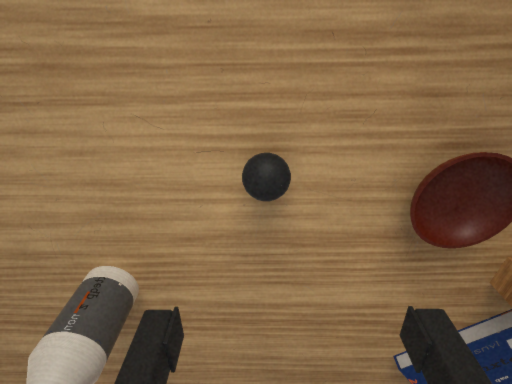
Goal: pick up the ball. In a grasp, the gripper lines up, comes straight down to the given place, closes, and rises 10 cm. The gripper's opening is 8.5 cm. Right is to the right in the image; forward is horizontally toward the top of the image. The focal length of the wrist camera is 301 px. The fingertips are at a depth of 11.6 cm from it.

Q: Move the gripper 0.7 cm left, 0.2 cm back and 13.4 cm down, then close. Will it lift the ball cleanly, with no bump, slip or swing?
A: Yes
